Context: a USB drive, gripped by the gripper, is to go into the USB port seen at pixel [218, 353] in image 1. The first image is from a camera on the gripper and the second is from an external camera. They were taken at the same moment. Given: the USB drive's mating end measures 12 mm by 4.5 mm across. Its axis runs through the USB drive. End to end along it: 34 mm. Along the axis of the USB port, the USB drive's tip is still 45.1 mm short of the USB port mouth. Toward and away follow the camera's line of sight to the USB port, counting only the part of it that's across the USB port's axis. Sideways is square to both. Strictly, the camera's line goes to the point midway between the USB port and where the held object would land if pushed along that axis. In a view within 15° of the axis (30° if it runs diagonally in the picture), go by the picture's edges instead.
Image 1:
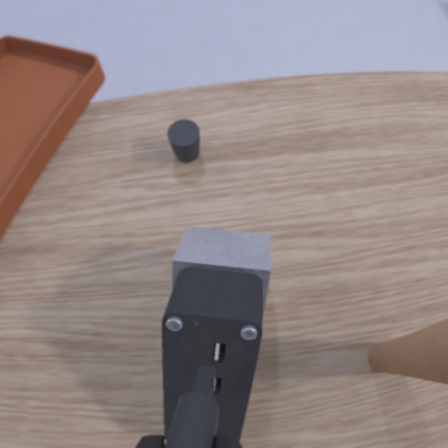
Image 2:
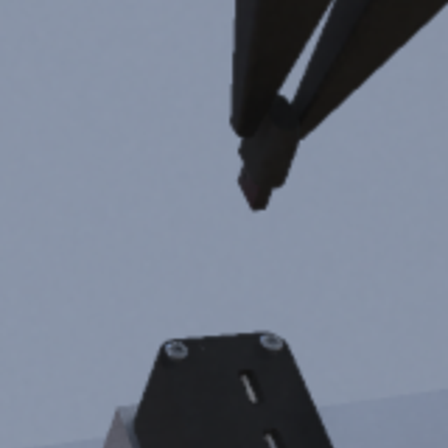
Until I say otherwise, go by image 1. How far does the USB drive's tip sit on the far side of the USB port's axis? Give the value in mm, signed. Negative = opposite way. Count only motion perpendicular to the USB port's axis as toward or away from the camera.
-33.8

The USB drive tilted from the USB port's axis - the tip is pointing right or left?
Right

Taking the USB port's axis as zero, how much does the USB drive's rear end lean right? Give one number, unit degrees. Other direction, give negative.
-2

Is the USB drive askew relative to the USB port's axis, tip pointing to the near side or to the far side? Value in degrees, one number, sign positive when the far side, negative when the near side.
0

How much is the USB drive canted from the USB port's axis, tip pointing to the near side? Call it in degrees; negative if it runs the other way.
0

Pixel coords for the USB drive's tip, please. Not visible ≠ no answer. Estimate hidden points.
[206, 379]

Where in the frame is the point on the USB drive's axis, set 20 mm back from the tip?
[192, 438]

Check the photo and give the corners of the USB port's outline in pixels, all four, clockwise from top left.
[213, 342], [226, 343], [223, 364], [212, 363]

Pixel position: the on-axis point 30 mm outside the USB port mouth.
[209, 409]

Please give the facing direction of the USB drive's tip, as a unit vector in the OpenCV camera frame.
[0.20, -0.41, 0.89]

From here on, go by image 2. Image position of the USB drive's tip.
[251, 195]

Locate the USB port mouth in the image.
[252, 386]

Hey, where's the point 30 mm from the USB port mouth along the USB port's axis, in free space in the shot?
[280, 320]

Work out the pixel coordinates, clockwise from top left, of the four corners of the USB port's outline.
[237, 370], [253, 369], [267, 403], [251, 404]

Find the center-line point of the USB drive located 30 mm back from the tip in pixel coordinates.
[277, 121]

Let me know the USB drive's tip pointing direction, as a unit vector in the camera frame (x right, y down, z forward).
[-0.08, 0.67, 0.74]

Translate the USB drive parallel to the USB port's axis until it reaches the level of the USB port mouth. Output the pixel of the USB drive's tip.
[211, 298]

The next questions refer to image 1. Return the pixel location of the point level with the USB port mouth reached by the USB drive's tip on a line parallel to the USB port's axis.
[222, 288]
